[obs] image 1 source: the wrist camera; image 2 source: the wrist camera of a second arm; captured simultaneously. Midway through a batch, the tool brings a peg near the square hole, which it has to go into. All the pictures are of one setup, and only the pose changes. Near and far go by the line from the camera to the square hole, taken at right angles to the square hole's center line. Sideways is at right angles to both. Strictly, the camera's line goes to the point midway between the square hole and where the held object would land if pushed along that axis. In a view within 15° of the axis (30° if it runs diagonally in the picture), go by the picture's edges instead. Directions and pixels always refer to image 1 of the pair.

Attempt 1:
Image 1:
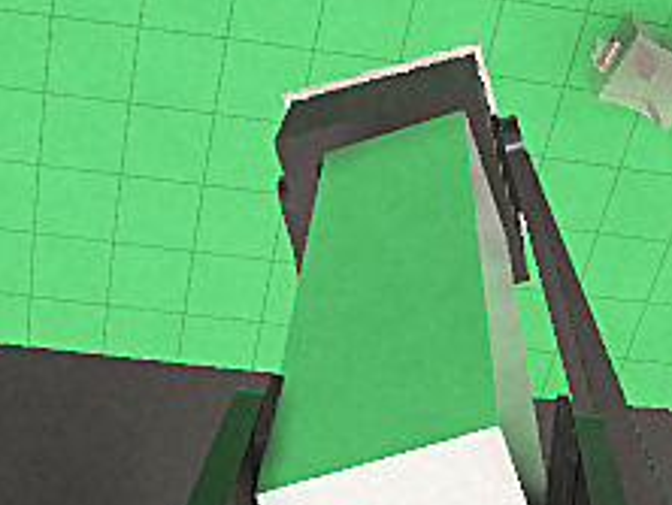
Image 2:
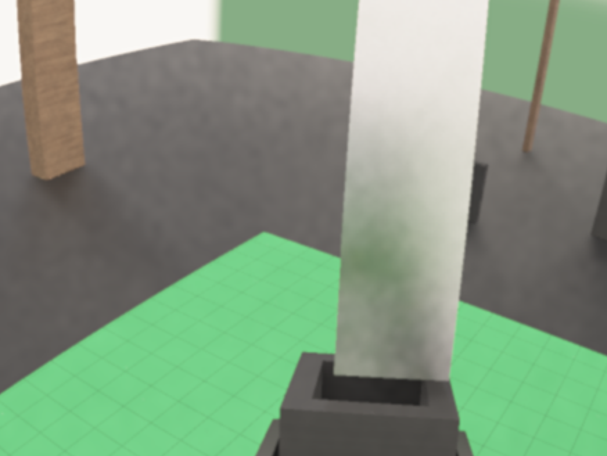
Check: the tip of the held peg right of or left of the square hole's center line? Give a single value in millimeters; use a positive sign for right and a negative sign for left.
2.5
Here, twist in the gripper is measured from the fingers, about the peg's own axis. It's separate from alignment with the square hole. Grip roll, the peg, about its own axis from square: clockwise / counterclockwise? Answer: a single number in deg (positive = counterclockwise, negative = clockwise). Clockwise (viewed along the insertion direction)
21.9
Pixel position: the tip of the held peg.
[417, 196]
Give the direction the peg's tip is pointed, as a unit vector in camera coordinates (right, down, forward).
[-0.04, -0.35, 0.93]

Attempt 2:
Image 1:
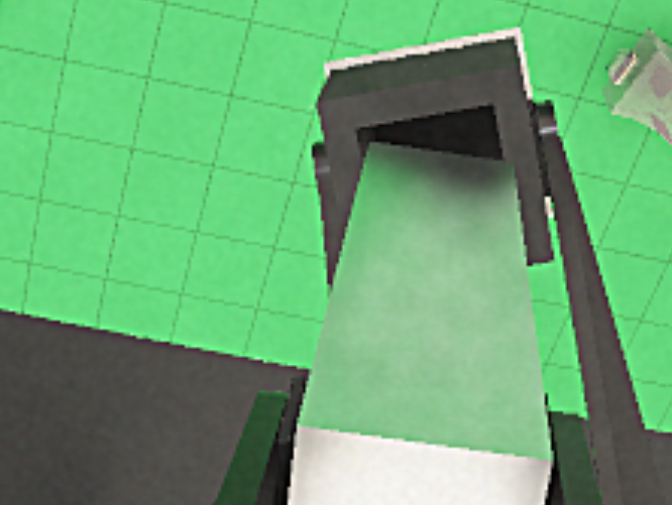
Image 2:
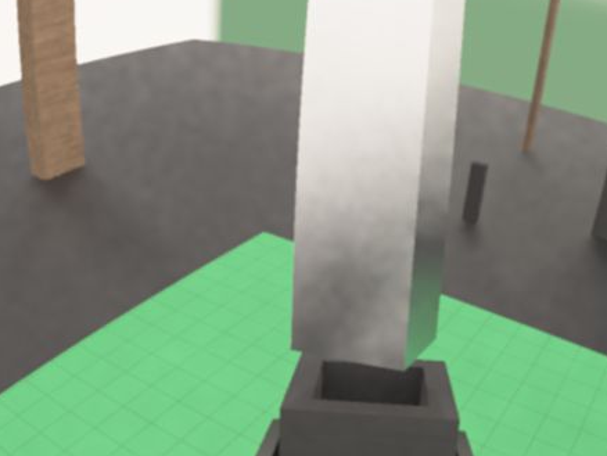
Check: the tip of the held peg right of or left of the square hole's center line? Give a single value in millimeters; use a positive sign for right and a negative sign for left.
-0.7
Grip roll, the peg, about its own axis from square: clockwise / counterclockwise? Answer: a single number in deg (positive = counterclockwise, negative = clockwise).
-4.4
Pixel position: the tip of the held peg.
[431, 220]
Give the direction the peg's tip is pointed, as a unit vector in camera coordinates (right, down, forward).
[-0.01, -0.31, 0.95]

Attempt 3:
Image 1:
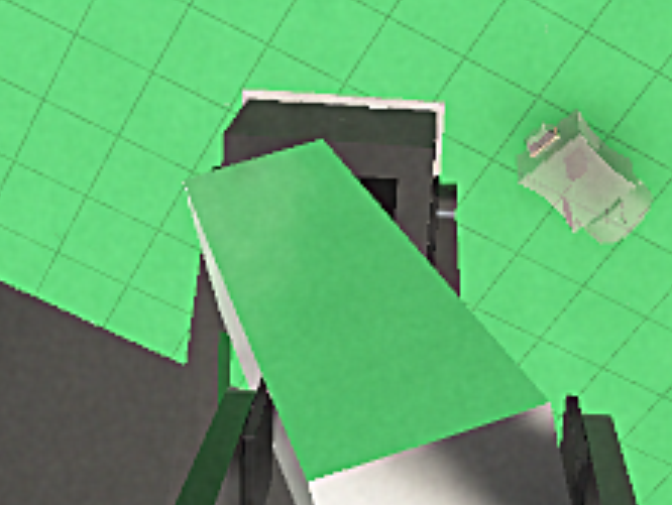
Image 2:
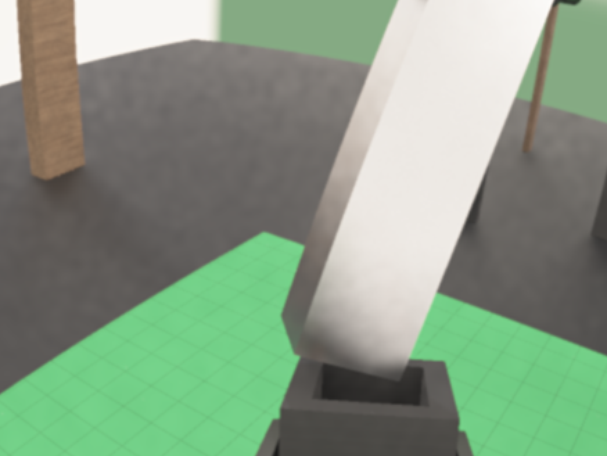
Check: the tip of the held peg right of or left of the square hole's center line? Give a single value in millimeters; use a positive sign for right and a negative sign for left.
-10.7
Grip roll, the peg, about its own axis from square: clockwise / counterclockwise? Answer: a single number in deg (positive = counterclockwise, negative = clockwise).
16.5
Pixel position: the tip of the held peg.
[270, 226]
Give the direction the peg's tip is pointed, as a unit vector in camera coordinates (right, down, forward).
[-0.30, -0.30, 0.91]
